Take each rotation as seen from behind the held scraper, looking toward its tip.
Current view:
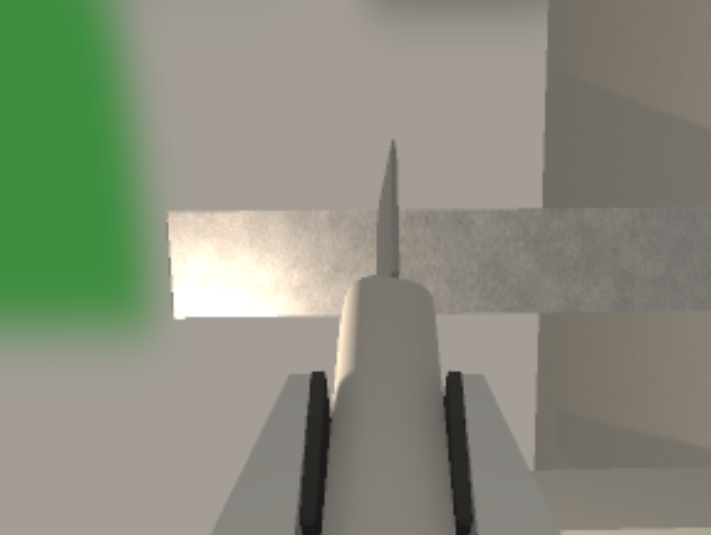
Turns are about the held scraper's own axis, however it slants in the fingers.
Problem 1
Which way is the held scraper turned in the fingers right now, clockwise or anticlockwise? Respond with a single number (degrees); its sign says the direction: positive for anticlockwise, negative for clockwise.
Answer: -11
